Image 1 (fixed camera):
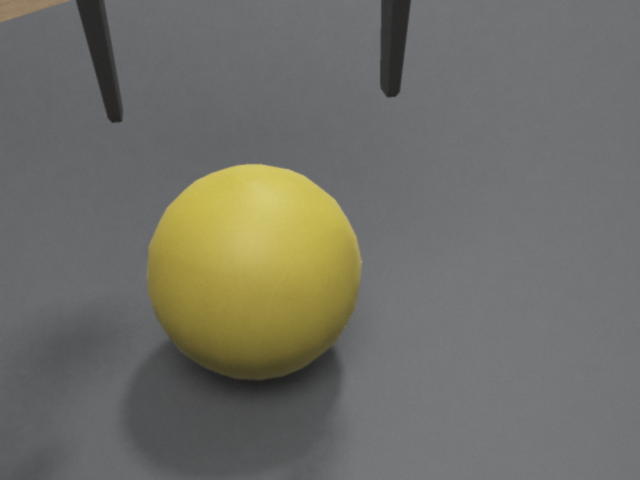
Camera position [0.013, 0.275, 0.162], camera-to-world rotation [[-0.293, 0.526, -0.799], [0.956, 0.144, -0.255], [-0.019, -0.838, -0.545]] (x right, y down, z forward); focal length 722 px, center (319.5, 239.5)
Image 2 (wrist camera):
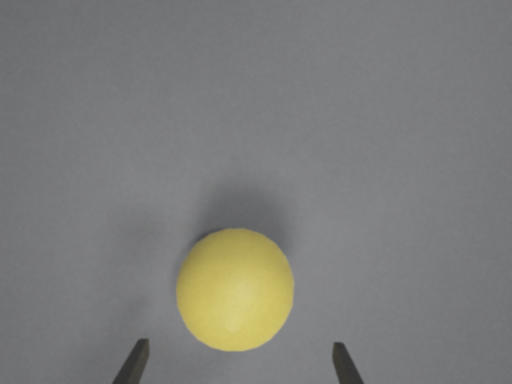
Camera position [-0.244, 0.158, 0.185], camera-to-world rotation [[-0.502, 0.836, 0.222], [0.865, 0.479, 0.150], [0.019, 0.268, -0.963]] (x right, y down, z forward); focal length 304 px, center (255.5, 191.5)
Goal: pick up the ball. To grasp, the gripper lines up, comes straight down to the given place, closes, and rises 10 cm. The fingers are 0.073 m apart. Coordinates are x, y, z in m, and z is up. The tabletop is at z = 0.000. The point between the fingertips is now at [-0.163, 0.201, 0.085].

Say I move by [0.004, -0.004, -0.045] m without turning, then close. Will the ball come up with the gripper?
Yes

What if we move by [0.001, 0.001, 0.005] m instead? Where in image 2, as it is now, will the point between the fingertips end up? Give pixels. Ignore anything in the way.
[243, 360]

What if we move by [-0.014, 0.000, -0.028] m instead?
[257, 282]
